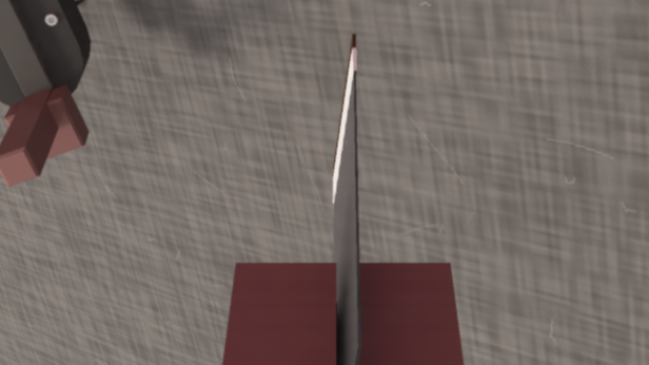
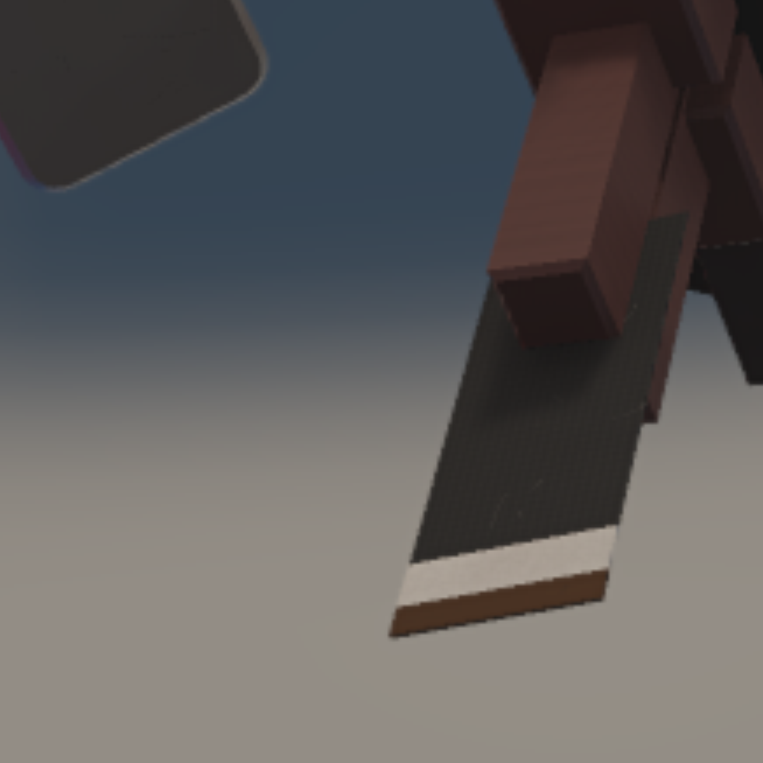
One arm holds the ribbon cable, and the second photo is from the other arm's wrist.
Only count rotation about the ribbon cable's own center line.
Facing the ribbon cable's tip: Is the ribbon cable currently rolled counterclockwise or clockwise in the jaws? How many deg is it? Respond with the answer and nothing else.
counterclockwise, 7°
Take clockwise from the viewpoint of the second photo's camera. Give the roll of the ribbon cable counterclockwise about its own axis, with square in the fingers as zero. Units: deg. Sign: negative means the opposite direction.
+7
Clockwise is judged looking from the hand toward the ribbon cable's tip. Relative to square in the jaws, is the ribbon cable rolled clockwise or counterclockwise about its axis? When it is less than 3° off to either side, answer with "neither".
clockwise
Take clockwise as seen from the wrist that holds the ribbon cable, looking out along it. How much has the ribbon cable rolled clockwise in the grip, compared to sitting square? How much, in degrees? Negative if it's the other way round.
+7
